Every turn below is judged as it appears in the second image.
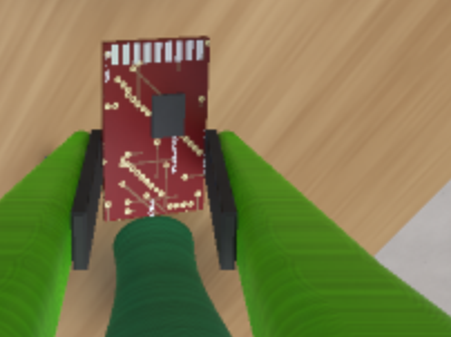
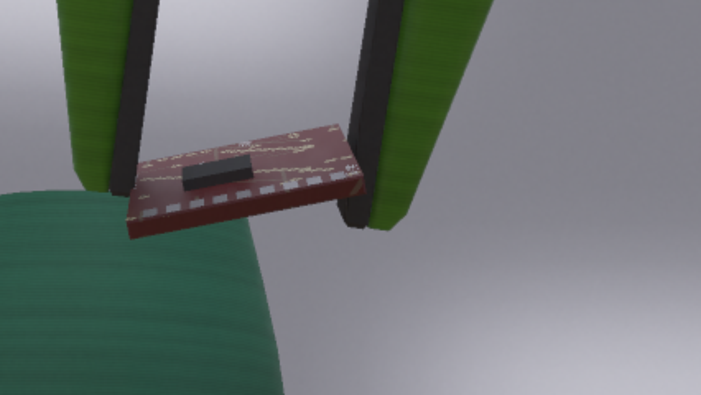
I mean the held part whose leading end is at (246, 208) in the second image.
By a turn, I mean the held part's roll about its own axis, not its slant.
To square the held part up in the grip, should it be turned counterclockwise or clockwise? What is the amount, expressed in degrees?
Clockwise, 19 degrees
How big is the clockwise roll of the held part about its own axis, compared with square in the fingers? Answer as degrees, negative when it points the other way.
-19
